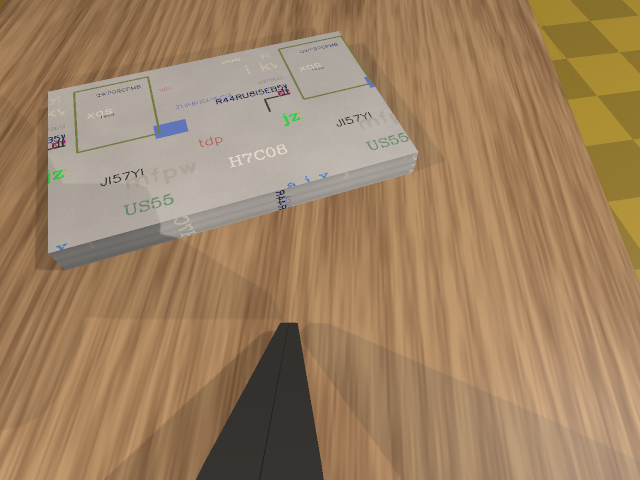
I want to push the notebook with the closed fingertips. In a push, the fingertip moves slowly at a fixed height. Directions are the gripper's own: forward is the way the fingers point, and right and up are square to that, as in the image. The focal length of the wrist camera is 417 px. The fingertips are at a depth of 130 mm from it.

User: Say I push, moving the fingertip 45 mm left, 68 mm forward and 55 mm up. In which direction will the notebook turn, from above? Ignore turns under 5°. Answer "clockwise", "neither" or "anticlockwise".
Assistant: clockwise

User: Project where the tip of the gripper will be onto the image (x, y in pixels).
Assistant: [189, 131]

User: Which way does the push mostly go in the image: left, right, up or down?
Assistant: up

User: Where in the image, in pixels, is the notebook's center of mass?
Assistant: [224, 130]

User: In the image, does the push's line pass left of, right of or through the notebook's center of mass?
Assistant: Left of it

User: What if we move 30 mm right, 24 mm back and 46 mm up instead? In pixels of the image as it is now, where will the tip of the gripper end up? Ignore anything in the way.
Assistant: [410, 200]

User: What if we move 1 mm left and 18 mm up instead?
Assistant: [283, 272]

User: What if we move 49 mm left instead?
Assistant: [134, 328]
